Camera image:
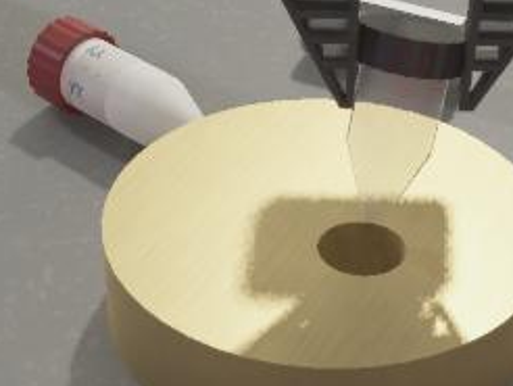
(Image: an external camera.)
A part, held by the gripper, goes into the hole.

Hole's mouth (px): [361, 248]
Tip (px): [373, 218]
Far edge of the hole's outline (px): [364, 221]
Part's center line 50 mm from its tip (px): [411, 41]
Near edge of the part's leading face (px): [373, 222]
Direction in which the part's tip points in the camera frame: [-0.14, 0.88, 0.46]
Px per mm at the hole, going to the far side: 2.2
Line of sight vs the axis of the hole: 53°
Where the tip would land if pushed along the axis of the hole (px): [371, 236]
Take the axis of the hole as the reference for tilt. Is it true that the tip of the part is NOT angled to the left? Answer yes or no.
no
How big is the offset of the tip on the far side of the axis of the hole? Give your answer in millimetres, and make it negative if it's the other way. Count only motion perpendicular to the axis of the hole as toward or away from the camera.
+5.9
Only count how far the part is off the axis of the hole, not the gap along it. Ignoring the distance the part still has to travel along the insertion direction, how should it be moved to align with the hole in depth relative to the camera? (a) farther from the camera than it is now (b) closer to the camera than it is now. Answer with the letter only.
b
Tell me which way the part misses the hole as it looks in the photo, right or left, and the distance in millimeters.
Right, 2.4 millimeters
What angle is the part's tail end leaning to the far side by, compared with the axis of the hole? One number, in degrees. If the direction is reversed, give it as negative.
+17
